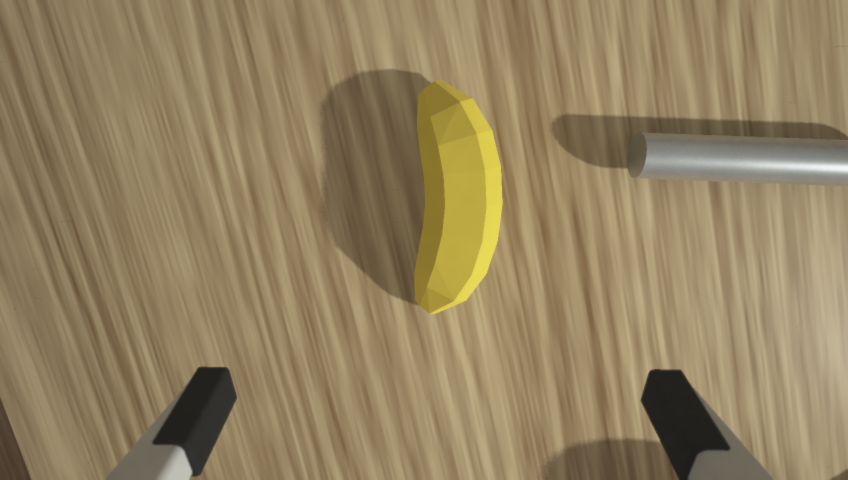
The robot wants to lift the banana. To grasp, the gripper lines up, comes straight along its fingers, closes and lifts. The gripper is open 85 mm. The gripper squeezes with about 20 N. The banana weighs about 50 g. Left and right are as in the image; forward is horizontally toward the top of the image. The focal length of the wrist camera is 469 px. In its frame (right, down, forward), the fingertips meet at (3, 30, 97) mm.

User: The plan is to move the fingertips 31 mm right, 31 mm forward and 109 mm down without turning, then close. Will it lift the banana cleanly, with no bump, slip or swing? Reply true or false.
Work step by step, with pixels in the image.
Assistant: Open fingertips: (410, 199) and (610, 198)
Their height above the table: 13 mm
Way in: clear.
The fingers overlap it by 17 mm from their tips.
Width at the pads: 32 mm
Once gripped, the pads press on it head-on.
Weight: about 50 g
Center of mass: (455, 202)
The pads can hold that.
Answer: true

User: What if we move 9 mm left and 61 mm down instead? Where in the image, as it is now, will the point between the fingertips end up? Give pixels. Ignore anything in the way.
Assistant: (409, 300)

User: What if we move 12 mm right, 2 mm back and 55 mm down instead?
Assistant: (474, 311)

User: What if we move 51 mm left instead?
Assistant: (196, 380)

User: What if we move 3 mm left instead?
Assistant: (421, 382)
